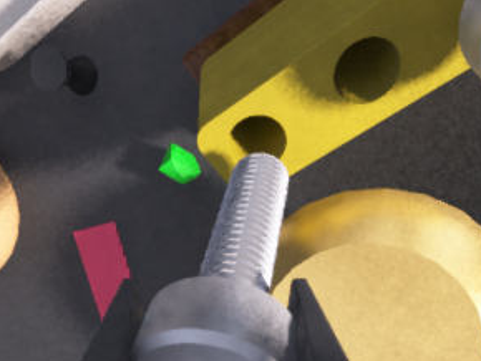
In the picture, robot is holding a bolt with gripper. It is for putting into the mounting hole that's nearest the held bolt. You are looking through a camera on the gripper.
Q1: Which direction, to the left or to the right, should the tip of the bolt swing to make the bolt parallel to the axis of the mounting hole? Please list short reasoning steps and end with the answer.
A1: Tip at (260, 177)
50 mm back along its center line: (236, 273)
If it were straight, that would be at (271, 275)
The difference has a component of 34.8 px to the left
At about 3.64 px/mm, that's 34.8 / 3.64 = 9.6 mm
Its rear end leans asin(9.6 / 50) = 11° that way, so its tip points to the right
Final answer: Left
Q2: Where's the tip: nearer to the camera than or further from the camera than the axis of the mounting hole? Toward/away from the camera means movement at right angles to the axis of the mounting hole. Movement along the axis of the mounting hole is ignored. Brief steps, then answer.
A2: Tip at (260, 177), mounting hole at (257, 143)
Gap along the axis ≈ 12.9 mm
Pushed straight in, it lands at (258, 158)
Its miss has a component of 15.0 px further from the camera
Scale that way ≈ 2.54 px/mm
Offset = 15.0 / 2.54 = 5.9 mm
Final answer: Further
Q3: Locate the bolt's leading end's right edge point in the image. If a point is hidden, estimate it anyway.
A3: (286, 176)
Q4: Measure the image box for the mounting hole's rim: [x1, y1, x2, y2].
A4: [227, 114, 286, 169]
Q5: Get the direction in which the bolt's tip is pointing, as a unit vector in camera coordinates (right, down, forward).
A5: [0.19, -0.71, 0.68]
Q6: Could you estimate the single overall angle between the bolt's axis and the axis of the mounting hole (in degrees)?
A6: 11
